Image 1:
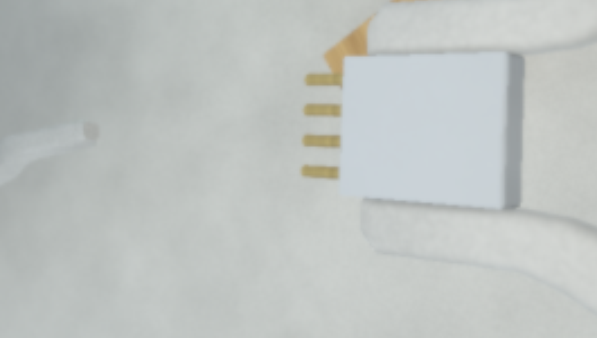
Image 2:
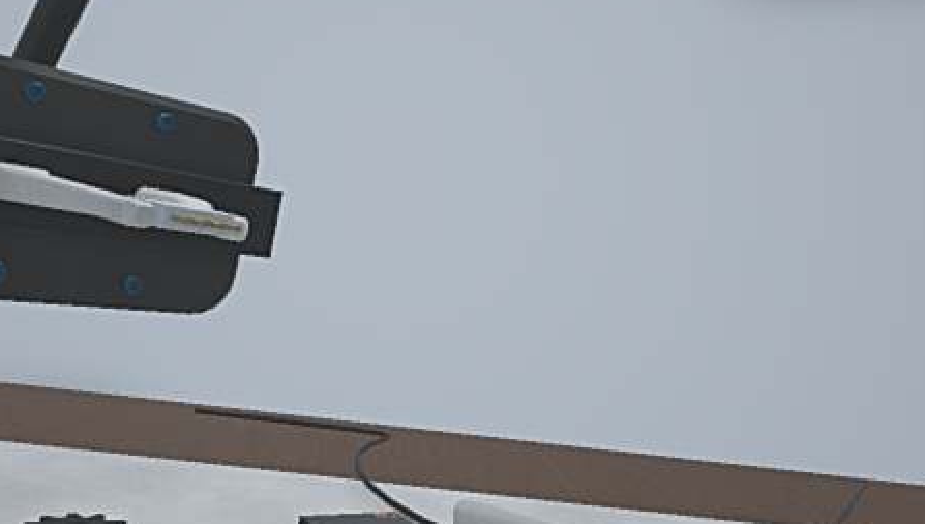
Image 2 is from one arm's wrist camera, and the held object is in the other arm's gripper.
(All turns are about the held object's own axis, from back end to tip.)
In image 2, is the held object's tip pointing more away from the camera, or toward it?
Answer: toward

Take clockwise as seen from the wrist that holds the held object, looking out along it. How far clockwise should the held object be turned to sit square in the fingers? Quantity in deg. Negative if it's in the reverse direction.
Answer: 0
